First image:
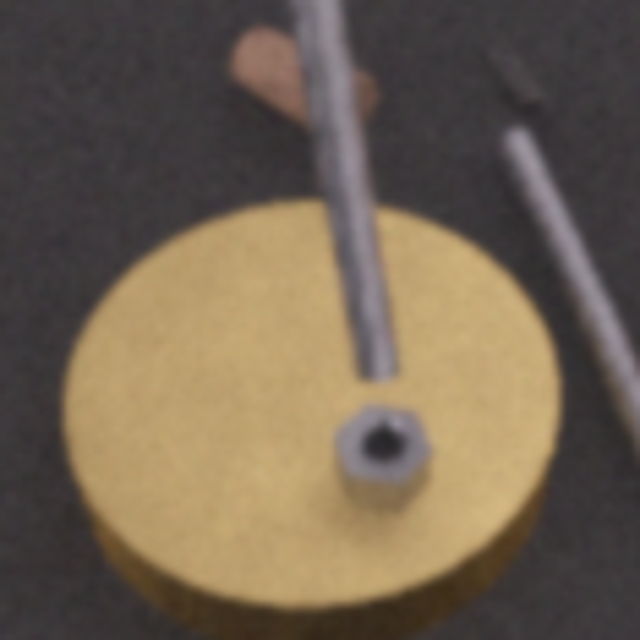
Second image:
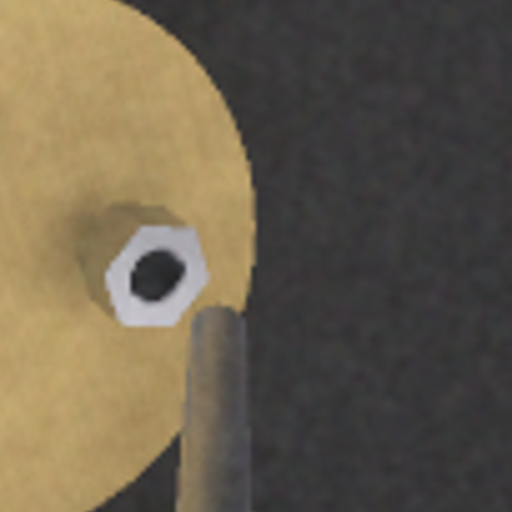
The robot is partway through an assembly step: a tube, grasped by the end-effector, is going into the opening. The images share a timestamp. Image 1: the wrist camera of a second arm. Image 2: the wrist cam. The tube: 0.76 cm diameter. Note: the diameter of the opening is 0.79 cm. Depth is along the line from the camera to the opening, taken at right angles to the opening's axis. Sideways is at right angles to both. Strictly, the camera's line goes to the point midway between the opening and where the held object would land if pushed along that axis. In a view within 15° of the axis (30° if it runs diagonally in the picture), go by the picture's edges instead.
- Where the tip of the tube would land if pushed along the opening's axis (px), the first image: (378,440)
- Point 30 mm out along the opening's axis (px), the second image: (265,360)
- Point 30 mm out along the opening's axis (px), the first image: (382,333)
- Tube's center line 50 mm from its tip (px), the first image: (325,69)
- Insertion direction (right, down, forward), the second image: [-0.48, -0.31, 0.82]
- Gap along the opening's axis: 19.1 mm
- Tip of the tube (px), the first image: (378,373)
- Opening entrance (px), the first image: (383,442)
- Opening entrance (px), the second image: (157,276)
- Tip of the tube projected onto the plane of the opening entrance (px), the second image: (153,280)
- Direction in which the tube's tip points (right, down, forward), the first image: [0.13, 0.81, 0.57]
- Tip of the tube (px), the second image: (218,332)
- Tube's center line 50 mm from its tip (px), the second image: (214,479)
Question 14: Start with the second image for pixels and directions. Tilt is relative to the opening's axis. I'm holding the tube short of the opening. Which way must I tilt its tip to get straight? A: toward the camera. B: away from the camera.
A
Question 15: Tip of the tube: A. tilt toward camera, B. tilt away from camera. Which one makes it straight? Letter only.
A
